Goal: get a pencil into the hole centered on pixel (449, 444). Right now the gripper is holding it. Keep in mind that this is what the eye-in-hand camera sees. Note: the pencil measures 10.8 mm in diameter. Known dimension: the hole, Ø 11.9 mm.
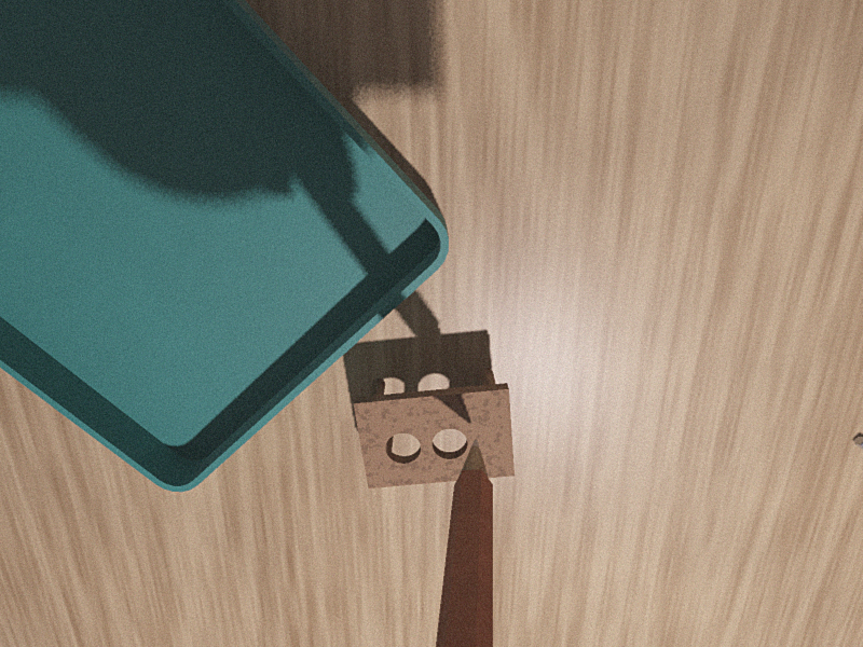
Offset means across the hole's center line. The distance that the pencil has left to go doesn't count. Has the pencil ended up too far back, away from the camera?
No
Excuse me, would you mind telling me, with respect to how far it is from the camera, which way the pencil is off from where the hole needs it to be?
Too near the camera
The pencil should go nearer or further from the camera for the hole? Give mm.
Further, 4.7 mm.
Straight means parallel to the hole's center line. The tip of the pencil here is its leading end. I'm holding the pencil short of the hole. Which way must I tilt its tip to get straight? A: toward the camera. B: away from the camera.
A
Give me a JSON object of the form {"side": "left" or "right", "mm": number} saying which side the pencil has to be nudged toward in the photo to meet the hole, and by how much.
{"side": "left", "mm": 8.6}
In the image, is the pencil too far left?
No
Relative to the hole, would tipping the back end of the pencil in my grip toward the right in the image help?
Yes
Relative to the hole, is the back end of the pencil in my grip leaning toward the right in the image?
No
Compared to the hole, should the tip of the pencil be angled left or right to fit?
Left.
